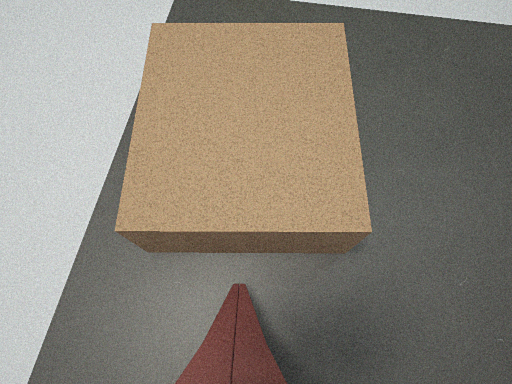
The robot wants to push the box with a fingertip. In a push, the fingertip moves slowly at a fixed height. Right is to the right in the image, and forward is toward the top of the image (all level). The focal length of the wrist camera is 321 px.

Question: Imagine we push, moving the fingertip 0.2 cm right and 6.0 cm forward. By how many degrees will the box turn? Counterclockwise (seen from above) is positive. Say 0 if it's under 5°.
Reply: 0

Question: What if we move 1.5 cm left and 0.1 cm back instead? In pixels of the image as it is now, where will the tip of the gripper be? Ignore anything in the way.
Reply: [210, 287]
